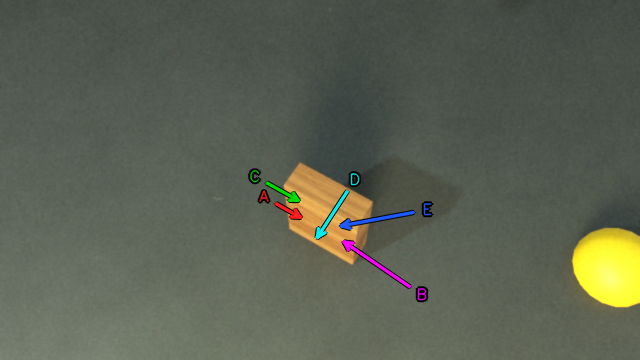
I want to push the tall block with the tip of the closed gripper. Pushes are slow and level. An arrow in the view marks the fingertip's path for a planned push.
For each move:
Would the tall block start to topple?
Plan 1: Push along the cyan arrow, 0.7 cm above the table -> No
